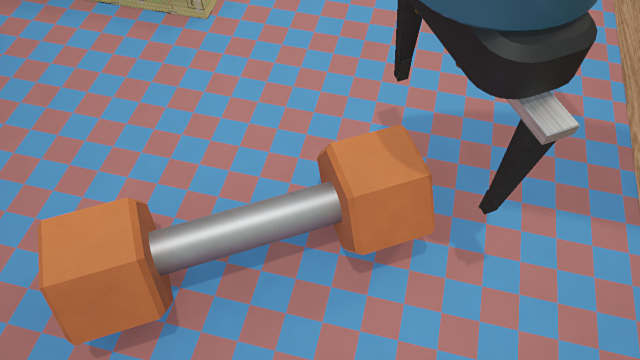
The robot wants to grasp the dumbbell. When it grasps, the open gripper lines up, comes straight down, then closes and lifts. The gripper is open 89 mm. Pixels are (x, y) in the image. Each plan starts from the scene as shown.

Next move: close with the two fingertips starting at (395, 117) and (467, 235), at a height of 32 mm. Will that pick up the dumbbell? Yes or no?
No

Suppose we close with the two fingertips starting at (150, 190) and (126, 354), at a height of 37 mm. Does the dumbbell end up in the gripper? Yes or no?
No

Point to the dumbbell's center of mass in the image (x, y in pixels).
(248, 226)
